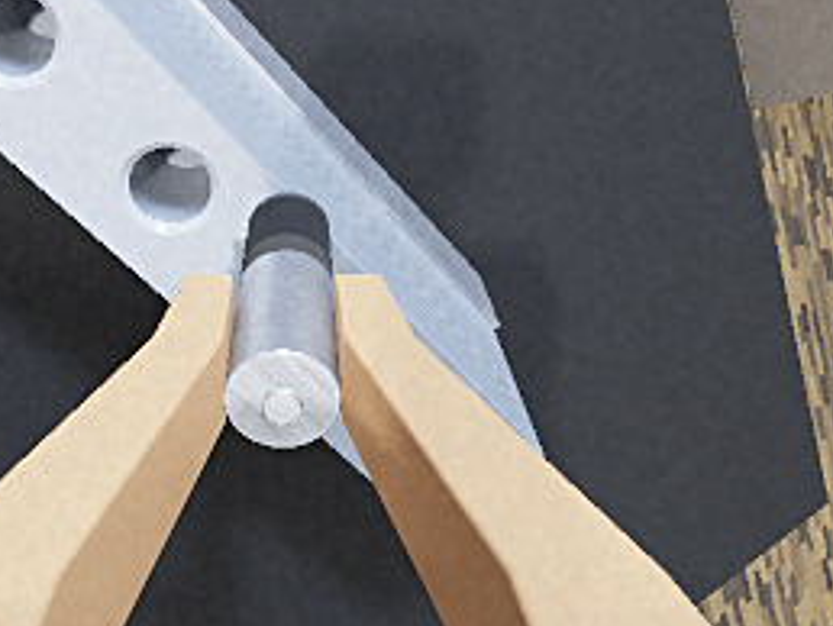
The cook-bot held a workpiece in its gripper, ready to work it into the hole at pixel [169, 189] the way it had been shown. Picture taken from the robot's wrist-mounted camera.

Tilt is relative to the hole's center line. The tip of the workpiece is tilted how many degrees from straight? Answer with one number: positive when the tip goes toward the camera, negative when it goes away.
-2°

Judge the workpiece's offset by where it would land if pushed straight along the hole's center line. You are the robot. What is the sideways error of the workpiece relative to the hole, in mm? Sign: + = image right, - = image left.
+22.1 mm
